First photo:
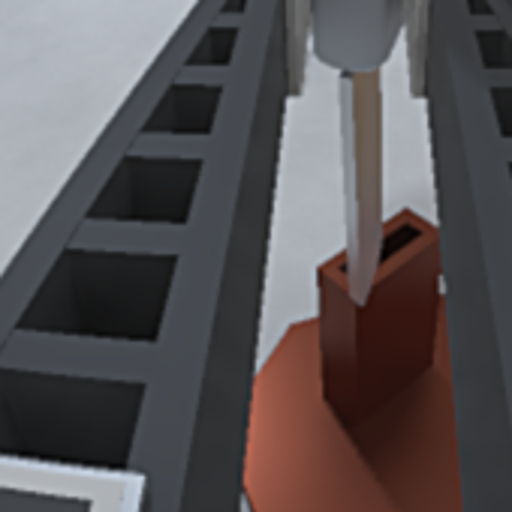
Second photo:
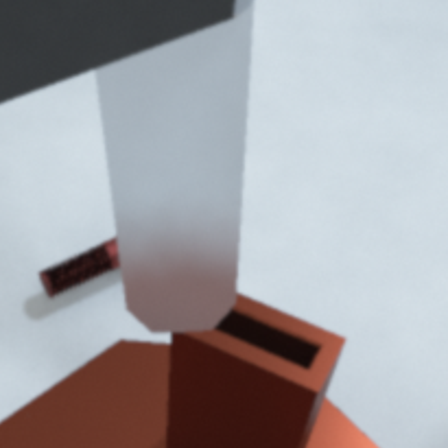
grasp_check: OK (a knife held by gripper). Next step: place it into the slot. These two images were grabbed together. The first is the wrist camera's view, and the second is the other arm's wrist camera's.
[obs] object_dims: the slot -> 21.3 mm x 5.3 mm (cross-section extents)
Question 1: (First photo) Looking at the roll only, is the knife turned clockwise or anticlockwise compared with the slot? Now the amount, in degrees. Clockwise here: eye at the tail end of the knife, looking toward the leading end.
30 deg anticlockwise
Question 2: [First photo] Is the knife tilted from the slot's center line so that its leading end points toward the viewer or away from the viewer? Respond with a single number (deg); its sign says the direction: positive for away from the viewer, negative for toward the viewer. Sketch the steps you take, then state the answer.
If it were straight, the knife would be seen about 42° from end-on
It's seen about 39° from end-on
Its tail end leans 42 - 39 = 3° toward the viewer, so its leading end points away from the viewer
Answer: 3
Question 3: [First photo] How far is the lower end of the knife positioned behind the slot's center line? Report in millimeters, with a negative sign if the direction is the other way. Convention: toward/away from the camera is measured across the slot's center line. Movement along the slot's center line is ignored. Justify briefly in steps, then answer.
The first photo: leading end at [367, 287], slot at [382, 249]
The second photo: leading end at [181, 329], slot at [258, 332]
Let g be the gap along the axis, d the offset away from the first photo's camera, and s the offset to the right in the first photo
s ≈ -3.0 mm
In the first photo it looks -8.0 mm out along the axis: 0.7 g + 0.71 d + 0.01 s = -8.0
In the second photo it looks -13.1 mm across the axis (right is positive): 0.88 d + 0.48 s = -13.1
Solving: g = 2.1 mm, d = -13.2 mm
Answer: -13.2
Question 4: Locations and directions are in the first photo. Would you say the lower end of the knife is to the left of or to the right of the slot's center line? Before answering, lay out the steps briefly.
Leading end at [367, 287], slot at [382, 249]
Gap along the axis ≈ 2.1 mm
Pushed straight in, it lands at [367, 293]
Its miss has a component of 14.3 px to the left
Scale that way ≈ 4.68 px/mm
Offset = 14.3 / 4.68 = 3.1 mm
Answer: Left
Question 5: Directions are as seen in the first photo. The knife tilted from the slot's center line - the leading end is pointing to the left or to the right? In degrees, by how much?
1 deg right
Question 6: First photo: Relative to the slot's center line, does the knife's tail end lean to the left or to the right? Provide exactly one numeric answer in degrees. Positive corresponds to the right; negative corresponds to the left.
-1
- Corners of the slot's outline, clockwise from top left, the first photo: [339, 267], [406, 220], [424, 232], [356, 280]
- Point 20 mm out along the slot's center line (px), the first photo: [384, 182]
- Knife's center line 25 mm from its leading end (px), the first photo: [365, 203]
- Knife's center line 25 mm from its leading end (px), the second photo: [178, 230]
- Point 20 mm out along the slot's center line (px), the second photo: [273, 258]
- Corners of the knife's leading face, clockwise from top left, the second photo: [151, 328], [211, 324], [211, 330], [152, 333]
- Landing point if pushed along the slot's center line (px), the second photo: [181, 336]
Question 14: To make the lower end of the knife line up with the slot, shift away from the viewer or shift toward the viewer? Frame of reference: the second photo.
Away
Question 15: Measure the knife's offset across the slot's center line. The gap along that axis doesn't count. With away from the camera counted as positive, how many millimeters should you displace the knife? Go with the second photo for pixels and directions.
2.6 mm
